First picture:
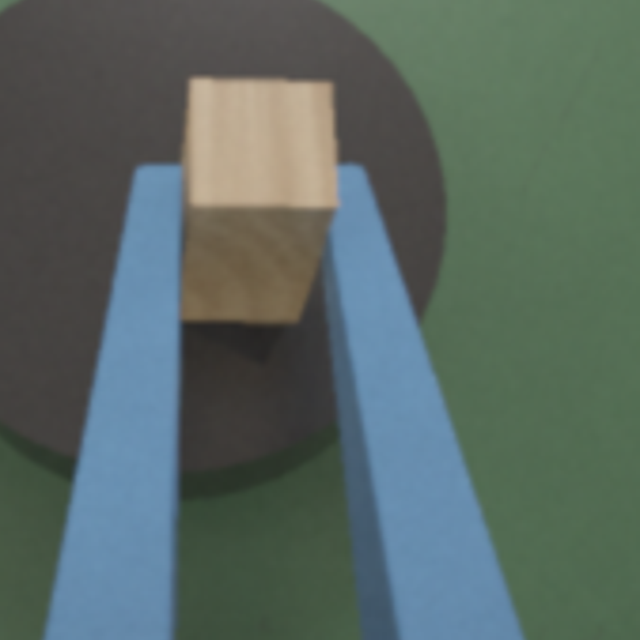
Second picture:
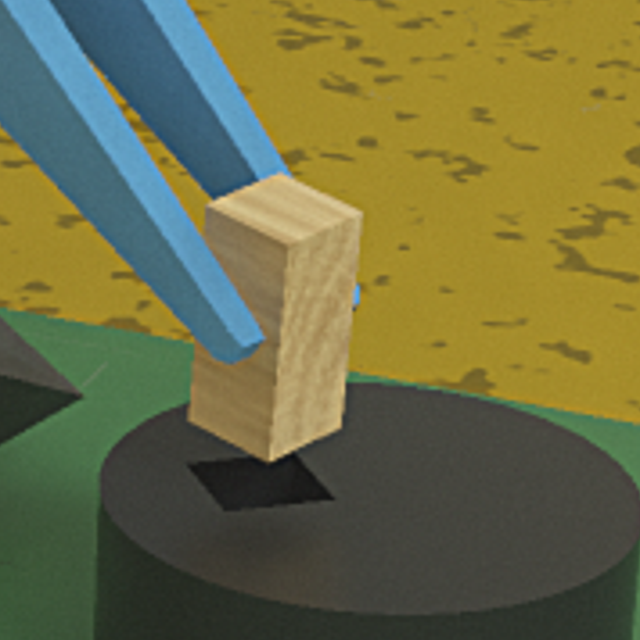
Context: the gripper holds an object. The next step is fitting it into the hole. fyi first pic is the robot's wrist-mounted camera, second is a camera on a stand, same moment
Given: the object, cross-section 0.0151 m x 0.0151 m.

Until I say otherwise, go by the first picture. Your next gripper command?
Tilt the object's upper end 2.9° left and 5.4° to the near side, pivoting on its bottom. Roll it 27.8° clockwise, as seen from its upper end. Then push it straight in.
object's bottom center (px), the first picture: (236, 266)
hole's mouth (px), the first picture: (236, 286)
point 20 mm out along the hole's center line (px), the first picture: (241, 238)
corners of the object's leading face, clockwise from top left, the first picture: (176, 212), (293, 214), (297, 321), (175, 319)
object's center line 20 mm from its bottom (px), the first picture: (250, 199)
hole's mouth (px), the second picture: (260, 481)
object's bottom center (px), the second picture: (264, 423)
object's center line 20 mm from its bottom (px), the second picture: (276, 299)
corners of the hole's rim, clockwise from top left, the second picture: (185, 463), (294, 451), (336, 499), (225, 512)
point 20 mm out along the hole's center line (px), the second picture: (267, 351)
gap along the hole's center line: 0.009 m
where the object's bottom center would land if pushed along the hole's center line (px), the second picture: (261, 480)
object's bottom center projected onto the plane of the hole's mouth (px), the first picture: (234, 286)
